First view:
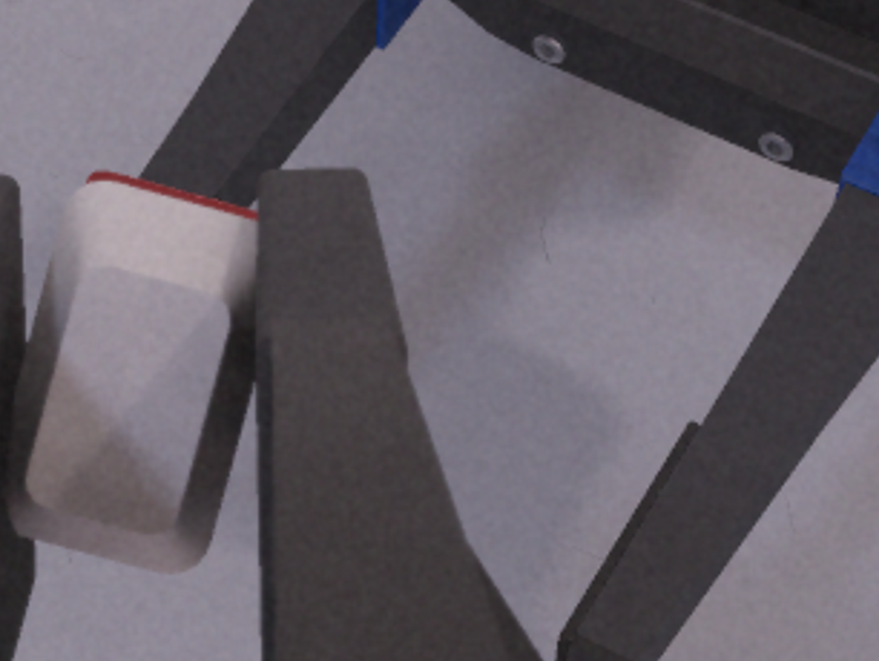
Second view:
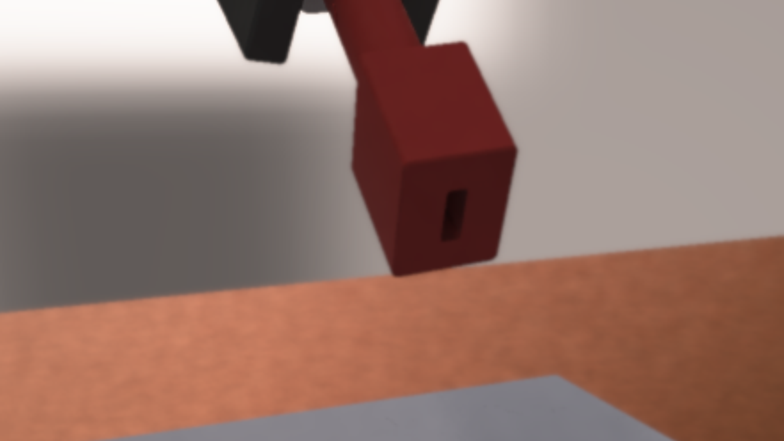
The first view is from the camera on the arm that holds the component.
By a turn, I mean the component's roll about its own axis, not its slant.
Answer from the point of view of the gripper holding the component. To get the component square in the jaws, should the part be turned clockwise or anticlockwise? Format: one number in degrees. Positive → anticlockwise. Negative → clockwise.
+16
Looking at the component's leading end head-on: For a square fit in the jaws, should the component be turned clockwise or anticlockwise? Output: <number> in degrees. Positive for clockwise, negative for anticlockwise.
+16
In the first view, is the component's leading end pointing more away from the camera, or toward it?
Away
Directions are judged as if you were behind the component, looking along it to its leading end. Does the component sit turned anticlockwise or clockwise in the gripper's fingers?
Clockwise
